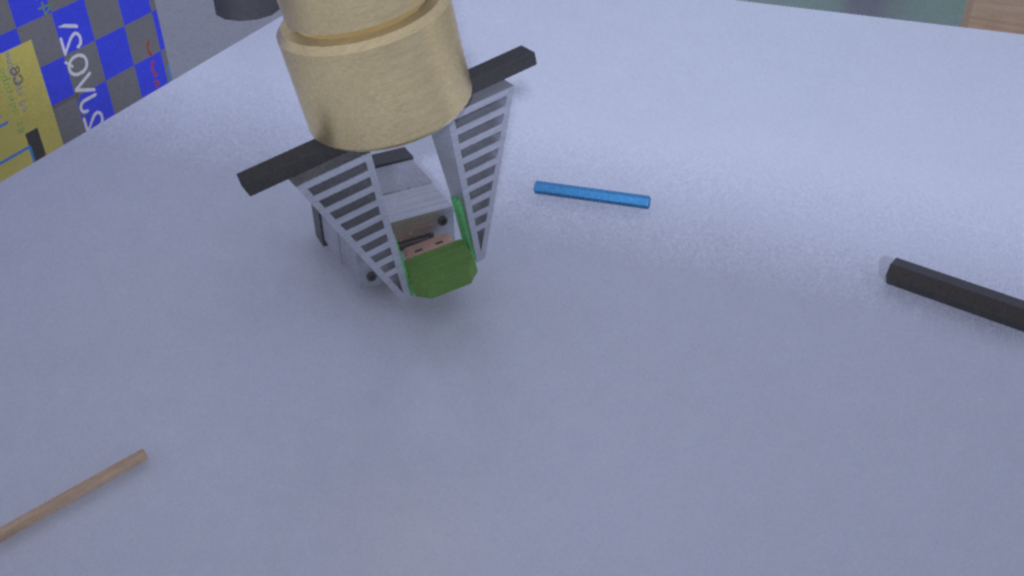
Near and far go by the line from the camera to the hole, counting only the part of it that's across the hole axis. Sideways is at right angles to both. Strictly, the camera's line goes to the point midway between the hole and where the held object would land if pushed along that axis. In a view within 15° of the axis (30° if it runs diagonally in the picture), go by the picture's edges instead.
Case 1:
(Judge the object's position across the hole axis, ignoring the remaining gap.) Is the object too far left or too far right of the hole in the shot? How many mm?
Right, 4.9 mm
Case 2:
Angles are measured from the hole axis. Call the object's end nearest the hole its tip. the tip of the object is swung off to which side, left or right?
right
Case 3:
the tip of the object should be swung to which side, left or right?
left
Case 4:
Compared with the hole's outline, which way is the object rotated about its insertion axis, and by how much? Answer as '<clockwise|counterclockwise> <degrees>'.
counterclockwise 10
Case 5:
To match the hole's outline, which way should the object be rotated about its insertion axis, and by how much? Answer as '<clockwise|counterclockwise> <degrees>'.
clockwise 10
